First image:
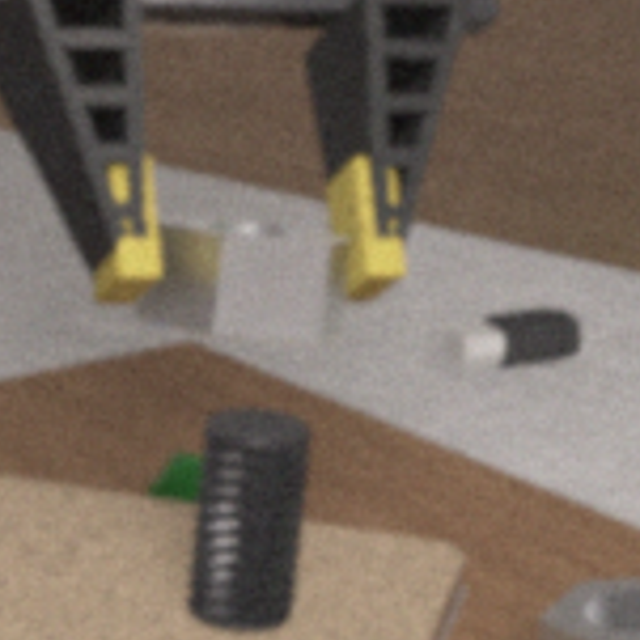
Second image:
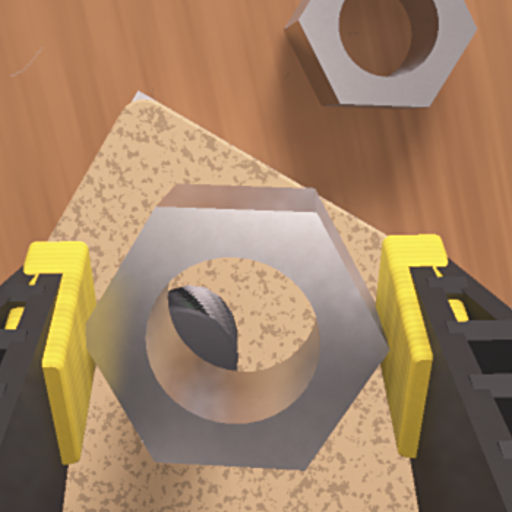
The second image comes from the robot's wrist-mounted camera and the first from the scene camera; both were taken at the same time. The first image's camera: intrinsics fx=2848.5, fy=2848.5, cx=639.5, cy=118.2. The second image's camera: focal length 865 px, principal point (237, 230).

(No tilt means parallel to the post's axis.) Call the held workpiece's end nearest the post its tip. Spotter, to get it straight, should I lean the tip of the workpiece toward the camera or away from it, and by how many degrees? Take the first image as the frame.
Away from the camera, 11°

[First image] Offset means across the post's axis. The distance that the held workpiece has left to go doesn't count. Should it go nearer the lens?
No

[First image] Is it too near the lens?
Yes

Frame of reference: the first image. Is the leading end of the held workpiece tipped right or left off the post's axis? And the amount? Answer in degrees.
Left, 1°
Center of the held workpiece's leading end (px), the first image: (238, 327)
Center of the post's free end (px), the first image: (258, 424)
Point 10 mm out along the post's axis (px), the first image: (263, 380)
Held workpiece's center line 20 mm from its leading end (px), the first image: (250, 231)
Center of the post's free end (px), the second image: (179, 366)
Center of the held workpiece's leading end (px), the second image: (242, 300)
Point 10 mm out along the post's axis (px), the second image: (175, 377)
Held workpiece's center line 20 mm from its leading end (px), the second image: (232, 341)
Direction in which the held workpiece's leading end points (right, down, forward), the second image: [0.08, -0.21, 0.97]
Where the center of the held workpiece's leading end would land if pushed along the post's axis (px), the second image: (240, 283)
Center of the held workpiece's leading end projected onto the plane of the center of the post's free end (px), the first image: (226, 452)

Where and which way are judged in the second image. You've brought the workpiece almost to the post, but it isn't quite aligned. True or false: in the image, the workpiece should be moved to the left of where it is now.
True
